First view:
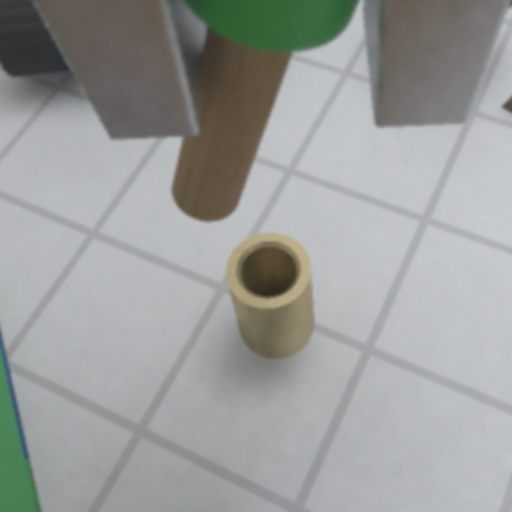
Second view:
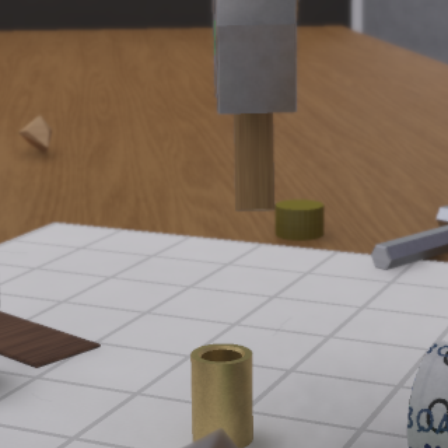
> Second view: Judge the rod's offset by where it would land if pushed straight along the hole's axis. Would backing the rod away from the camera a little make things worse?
No

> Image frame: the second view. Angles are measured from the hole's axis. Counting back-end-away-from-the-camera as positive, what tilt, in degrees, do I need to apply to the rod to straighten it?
-17 degrees

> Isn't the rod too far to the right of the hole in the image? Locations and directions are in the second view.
Yes

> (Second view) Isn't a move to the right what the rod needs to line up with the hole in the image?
No
